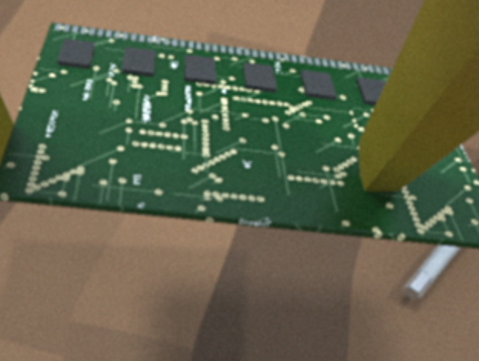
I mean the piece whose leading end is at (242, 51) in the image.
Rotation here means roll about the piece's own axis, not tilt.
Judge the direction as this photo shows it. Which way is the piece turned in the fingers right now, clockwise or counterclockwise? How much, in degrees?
clockwise, 7°
